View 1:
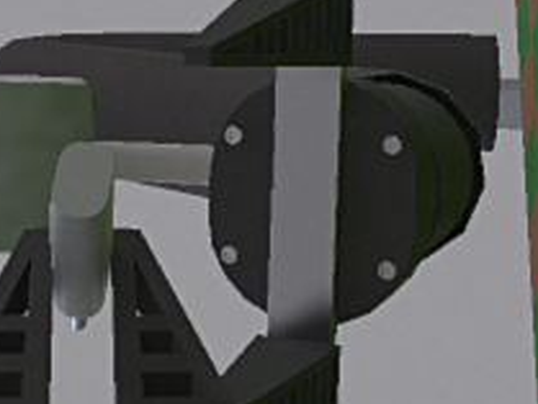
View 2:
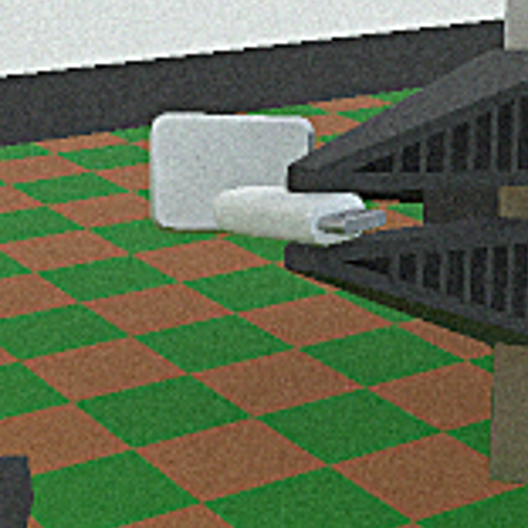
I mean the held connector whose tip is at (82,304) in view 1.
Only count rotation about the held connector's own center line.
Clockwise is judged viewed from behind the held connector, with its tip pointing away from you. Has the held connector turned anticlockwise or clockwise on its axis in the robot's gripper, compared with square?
Clockwise

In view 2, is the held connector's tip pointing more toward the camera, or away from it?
Toward

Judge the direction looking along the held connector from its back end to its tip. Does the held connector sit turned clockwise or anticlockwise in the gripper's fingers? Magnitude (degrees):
11° clockwise

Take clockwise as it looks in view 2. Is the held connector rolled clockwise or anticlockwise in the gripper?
Anticlockwise

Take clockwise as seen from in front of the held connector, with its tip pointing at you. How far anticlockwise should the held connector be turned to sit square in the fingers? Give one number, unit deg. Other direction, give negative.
-11
